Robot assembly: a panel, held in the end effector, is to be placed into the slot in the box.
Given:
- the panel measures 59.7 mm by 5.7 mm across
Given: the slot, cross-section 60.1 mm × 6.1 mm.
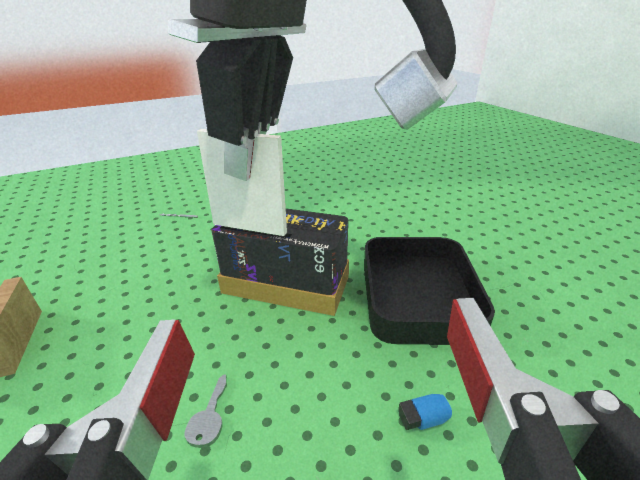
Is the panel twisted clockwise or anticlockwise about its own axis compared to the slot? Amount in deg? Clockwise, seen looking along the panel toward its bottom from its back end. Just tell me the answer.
Clockwise, 1 degree
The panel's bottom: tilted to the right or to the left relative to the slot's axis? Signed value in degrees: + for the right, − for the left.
-1
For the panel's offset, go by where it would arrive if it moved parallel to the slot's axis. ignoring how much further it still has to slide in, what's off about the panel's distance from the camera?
it's too close
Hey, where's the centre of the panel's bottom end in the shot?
[249, 228]
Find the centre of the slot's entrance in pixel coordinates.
[255, 231]
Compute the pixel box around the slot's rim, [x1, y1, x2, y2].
[219, 224, 292, 238]
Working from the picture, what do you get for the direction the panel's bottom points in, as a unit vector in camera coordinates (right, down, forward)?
[0.00, 0.86, 0.51]
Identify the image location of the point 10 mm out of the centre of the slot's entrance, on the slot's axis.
[253, 220]
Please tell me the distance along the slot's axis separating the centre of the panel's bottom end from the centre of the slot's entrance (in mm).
6 mm
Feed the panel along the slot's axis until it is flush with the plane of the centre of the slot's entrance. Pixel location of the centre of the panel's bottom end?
[250, 235]
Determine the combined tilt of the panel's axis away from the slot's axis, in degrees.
2 degrees
